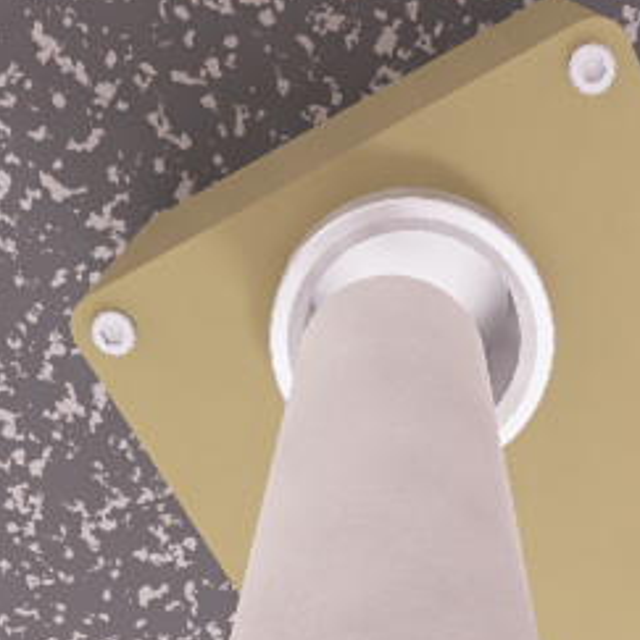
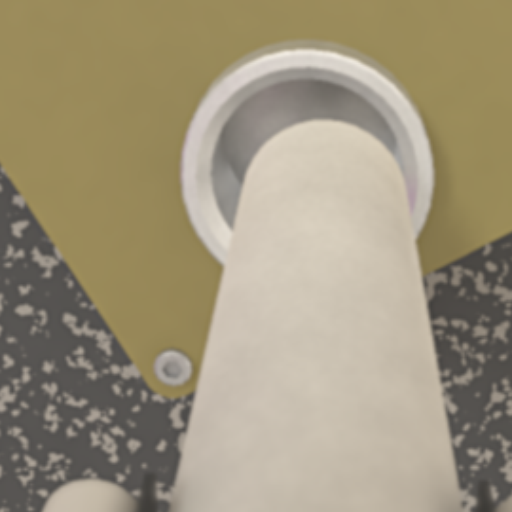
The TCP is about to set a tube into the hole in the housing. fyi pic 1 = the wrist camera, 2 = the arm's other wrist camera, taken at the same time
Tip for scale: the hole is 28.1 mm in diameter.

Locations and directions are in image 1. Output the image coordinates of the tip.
[392, 368]

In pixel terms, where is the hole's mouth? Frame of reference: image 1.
[412, 346]

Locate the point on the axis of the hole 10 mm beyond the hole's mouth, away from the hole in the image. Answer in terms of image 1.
[413, 367]

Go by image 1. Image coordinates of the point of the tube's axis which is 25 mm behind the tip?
[390, 432]

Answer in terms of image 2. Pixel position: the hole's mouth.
[307, 180]

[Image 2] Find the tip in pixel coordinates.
[324, 203]

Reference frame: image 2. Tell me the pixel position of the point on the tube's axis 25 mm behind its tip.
[323, 262]

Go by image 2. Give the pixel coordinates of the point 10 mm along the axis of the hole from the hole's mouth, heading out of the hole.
[306, 200]

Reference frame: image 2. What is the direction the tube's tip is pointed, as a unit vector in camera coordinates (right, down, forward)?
[-0.03, -0.46, 0.89]

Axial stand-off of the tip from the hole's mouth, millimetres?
10.9 mm

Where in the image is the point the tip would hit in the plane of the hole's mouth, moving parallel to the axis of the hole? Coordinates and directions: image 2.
[325, 181]

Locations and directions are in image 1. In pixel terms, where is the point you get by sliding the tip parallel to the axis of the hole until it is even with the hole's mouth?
[392, 345]

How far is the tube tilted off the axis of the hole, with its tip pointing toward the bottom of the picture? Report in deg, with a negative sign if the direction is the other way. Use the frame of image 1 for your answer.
0

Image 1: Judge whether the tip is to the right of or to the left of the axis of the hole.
Left

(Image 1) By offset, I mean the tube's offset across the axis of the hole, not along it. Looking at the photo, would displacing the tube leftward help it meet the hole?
No
